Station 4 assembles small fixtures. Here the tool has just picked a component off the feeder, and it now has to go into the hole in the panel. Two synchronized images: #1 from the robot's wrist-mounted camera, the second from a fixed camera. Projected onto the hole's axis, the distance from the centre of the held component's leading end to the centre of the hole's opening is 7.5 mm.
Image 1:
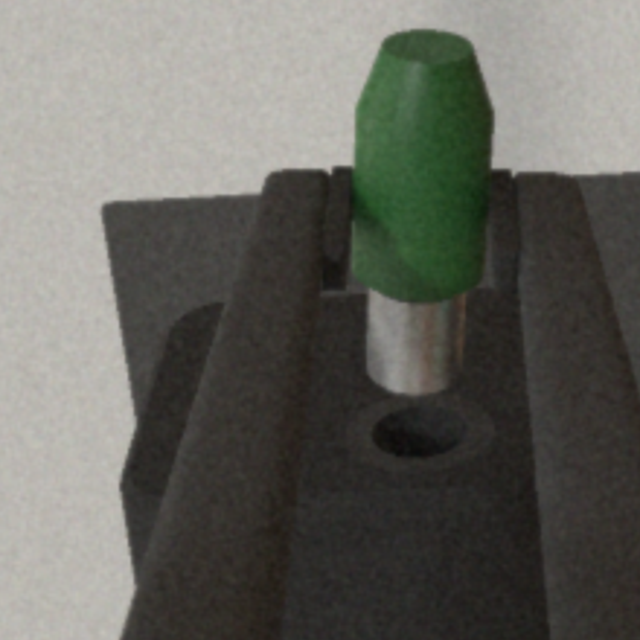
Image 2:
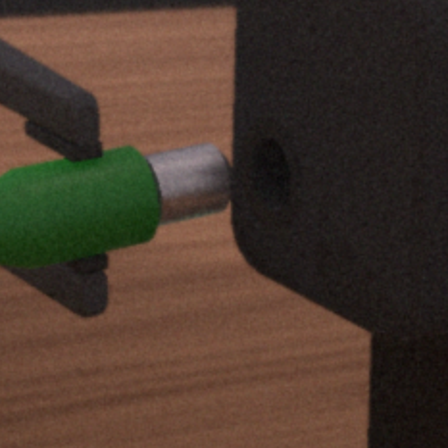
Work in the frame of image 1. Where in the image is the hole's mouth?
(419, 431)
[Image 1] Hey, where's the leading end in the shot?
(413, 379)
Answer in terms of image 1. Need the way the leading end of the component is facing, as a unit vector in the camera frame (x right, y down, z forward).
[-0.03, 0.90, 0.42]
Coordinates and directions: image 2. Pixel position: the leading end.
(222, 175)
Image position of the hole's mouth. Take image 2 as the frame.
(270, 173)
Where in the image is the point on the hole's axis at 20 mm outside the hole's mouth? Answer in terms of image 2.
(152, 187)
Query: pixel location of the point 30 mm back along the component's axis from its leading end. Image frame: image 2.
(34, 215)
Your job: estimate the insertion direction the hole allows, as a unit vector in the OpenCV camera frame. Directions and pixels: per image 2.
[0.89, -0.01, 0.46]
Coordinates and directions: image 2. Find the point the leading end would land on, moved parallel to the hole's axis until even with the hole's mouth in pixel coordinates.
(265, 170)
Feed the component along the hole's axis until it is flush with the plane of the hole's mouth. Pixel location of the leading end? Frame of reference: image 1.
(418, 438)
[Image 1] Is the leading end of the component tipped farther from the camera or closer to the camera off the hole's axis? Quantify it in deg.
Farther, 3°
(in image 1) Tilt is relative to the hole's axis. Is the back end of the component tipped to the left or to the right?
right
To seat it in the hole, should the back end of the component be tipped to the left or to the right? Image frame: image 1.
left
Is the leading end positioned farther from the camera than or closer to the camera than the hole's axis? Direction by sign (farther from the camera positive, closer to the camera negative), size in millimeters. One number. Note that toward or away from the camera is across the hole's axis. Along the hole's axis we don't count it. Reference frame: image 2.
1.3
